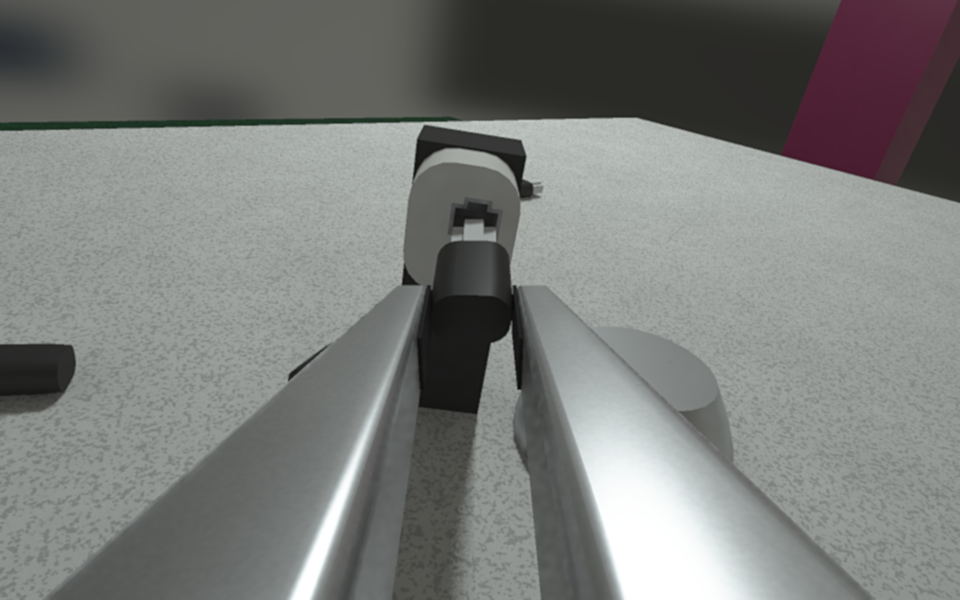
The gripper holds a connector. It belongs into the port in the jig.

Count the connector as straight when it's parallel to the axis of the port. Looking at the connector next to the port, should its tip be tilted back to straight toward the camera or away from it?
Its tip should be tilted back away from the camera.
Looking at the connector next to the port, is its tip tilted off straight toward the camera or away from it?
Its tip is tilted off toward the camera.
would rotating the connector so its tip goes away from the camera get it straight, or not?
yes
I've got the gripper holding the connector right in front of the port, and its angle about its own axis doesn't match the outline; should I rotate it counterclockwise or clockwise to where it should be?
Rotate it 9° clockwise.
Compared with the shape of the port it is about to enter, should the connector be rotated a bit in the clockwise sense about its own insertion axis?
Yes
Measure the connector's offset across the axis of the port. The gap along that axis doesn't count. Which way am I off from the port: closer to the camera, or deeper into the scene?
Deeper into the scene.
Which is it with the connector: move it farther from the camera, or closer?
Move it closer to the camera, 2 mm.
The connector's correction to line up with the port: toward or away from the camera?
Toward
